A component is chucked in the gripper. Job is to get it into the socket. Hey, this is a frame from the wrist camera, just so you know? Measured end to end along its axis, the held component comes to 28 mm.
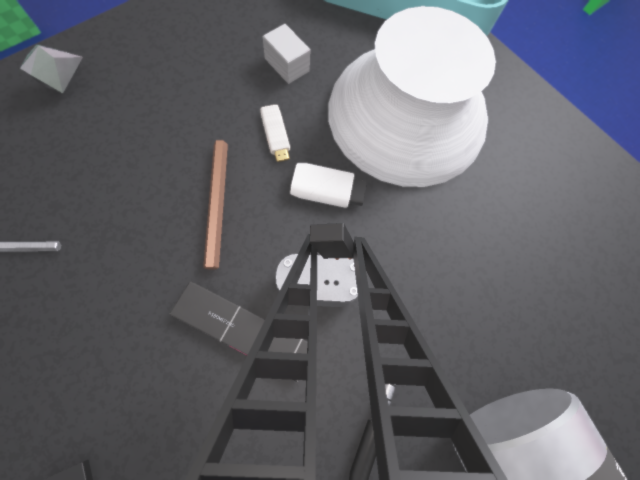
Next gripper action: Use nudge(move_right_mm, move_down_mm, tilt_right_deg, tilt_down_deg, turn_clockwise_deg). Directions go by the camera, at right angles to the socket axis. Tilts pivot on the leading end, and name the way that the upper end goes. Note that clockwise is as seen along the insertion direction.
nudge(0.1, -1.0, 18, 1, 0)
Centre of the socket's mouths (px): (331, 282)
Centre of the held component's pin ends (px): (343, 257)
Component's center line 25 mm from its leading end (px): (328, 235)
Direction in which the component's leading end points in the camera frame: [0.25, 0.33, 0.91]
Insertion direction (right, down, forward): [-0.06, 0.32, 0.95]
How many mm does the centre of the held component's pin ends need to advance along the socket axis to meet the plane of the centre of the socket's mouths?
Hard to tell from nearly end-on: about 48 to 68 mm. A side view would help.
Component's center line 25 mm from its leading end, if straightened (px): (352, 236)
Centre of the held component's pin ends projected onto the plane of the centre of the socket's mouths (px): (331, 284)
